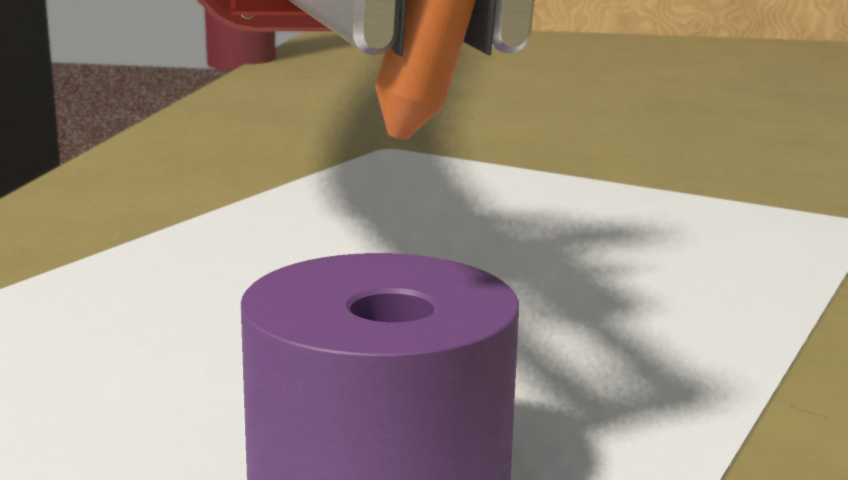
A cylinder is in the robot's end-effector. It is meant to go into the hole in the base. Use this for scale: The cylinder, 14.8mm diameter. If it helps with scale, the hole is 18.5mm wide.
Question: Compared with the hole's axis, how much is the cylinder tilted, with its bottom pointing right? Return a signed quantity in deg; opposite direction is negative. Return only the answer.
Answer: -16
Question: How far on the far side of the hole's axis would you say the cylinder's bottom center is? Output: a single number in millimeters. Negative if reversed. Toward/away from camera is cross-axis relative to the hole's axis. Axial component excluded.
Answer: -0.8
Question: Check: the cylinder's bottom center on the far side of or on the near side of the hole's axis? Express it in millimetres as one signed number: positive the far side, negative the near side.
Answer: -0.8
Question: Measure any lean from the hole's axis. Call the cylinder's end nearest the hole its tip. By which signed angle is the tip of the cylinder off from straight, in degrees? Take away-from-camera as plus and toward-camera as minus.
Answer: -6°
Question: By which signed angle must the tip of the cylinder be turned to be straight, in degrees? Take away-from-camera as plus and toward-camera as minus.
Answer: +6°
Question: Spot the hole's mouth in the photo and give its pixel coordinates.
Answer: (392, 304)
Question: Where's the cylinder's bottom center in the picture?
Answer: (397, 136)
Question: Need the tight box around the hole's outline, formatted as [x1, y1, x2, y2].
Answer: [350, 289, 434, 320]
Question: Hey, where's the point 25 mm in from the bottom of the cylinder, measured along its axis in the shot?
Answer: (431, 19)
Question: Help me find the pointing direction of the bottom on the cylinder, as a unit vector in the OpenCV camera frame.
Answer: [-0.28, 0.94, 0.19]
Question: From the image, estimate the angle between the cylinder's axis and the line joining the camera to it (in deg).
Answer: 84°
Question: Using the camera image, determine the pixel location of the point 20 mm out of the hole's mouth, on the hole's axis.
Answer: (393, 217)
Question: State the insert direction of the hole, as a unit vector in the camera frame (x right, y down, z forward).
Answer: [-0.02, 0.95, 0.31]
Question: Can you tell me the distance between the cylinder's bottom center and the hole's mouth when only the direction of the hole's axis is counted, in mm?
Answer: 37.8 mm
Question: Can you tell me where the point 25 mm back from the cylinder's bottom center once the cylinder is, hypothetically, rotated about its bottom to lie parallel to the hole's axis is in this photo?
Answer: (398, 15)
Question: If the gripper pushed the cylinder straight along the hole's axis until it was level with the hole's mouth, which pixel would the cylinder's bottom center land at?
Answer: (395, 305)
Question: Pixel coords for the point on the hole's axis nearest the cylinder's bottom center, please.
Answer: (394, 136)
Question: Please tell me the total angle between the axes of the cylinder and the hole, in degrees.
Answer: 17°
